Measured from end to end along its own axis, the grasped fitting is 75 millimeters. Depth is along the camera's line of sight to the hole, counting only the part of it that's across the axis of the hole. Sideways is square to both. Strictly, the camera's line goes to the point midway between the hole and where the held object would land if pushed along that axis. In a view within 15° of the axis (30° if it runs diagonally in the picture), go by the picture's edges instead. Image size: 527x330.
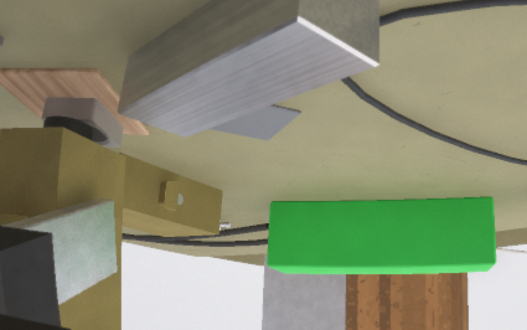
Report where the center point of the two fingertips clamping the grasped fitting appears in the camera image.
(67, 230)
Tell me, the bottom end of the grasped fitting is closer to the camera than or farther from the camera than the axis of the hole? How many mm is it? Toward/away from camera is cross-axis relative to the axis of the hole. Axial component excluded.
Closer, 13.7 mm
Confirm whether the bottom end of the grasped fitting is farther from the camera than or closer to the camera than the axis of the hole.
Closer
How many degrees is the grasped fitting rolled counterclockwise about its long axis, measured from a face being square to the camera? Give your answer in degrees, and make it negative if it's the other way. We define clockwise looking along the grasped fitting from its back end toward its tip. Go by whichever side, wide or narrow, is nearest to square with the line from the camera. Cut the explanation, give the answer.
32.7
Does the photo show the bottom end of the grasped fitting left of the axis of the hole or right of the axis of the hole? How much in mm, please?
Left, 5.1 mm
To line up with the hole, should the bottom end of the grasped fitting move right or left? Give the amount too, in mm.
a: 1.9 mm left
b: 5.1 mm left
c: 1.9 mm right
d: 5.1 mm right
d
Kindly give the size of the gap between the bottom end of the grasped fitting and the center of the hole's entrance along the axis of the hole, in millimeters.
1.8 mm
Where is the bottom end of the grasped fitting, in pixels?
(69, 123)
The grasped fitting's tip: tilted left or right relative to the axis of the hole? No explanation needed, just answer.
Left
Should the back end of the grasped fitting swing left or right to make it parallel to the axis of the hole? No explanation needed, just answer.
Left
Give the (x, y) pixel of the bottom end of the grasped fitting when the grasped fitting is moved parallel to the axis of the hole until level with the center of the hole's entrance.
(70, 118)
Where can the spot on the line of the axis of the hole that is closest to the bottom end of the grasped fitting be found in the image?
(81, 138)
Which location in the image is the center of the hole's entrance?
(82, 133)
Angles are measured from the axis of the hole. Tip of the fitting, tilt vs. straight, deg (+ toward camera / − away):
5.3°
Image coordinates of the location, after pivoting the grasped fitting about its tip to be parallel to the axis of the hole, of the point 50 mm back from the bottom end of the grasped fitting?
(45, 278)
